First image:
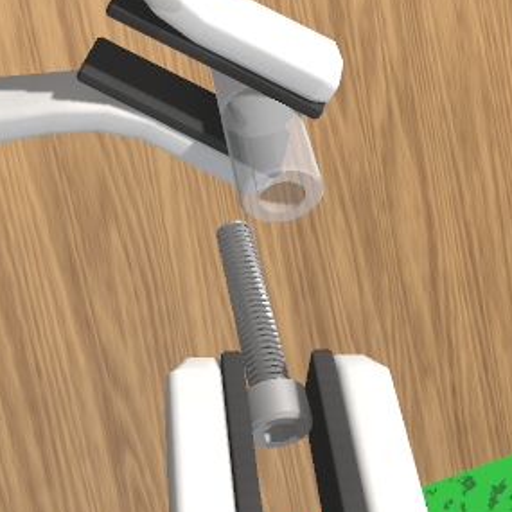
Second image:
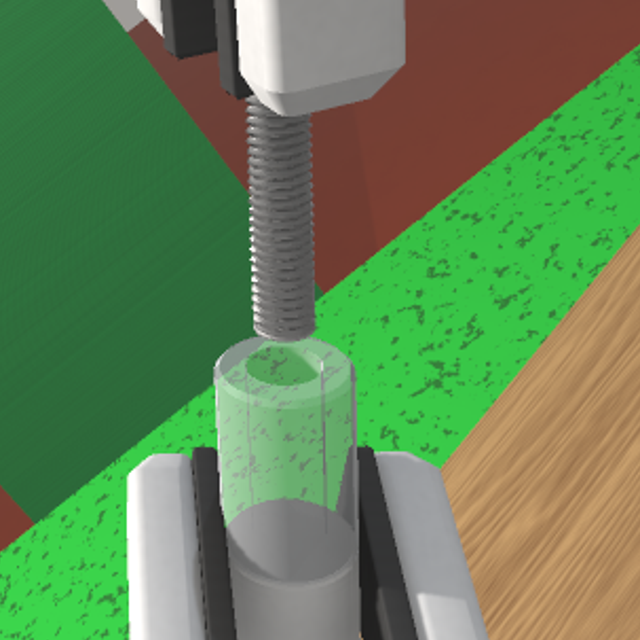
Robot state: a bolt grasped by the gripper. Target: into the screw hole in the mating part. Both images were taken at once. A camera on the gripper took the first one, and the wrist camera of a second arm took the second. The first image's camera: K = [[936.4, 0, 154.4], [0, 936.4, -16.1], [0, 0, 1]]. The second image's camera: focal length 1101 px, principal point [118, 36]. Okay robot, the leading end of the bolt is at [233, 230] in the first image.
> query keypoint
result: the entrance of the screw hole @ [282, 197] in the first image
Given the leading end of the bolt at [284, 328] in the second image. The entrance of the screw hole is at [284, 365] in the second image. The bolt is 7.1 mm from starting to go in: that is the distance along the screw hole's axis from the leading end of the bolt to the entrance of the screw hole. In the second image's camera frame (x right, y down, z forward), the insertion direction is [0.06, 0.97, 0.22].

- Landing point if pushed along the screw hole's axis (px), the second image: [287, 429]
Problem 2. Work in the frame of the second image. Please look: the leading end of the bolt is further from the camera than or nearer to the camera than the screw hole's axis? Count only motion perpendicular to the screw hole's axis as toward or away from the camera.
Nearer
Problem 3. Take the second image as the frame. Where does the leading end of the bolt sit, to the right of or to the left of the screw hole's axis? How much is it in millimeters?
0.1 mm right
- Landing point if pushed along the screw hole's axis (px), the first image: [223, 180]
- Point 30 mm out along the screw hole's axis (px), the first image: [350, 453]
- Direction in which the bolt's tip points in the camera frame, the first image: [-0.12, -0.61, 0.78]
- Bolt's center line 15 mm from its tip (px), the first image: [263, 359]
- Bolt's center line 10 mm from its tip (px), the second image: [280, 176]
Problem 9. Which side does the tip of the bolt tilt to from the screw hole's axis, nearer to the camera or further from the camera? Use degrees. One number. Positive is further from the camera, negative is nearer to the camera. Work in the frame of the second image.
-2
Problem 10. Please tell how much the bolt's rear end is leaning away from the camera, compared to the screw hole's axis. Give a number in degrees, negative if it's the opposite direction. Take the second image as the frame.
2
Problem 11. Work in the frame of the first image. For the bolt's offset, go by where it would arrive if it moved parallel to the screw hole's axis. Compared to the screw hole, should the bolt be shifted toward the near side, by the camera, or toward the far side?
Toward the far side, 5.3 mm.
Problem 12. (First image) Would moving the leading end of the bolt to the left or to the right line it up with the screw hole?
Right
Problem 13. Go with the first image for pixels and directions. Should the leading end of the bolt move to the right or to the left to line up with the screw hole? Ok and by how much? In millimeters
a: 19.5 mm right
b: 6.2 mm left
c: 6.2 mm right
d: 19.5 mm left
c
